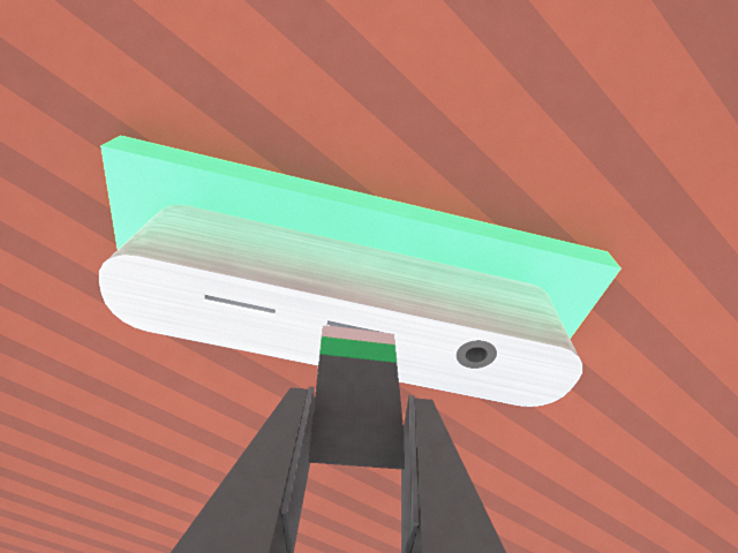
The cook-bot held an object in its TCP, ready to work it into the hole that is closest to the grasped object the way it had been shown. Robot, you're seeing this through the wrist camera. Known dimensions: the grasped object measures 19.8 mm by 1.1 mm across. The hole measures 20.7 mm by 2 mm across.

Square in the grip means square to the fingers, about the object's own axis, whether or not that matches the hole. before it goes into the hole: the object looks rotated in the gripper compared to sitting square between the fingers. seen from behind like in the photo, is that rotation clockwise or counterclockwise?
clockwise

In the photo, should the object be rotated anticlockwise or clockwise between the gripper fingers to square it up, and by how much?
It should be rotated 8° anticlockwise between the fingers.

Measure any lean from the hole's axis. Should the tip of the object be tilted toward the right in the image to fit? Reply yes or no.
yes

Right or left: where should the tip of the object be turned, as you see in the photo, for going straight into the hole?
right

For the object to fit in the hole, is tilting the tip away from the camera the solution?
Yes

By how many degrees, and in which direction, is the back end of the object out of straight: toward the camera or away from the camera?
2°, away from the camera

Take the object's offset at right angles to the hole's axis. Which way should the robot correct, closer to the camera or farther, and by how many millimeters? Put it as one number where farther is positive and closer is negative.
+7.7 mm

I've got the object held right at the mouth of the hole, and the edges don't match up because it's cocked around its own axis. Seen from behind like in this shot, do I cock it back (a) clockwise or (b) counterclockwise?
a

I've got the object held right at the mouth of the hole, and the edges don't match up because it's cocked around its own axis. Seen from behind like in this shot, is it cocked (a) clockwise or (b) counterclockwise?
b

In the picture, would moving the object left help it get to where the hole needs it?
No

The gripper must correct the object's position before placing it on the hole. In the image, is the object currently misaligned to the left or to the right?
To the left
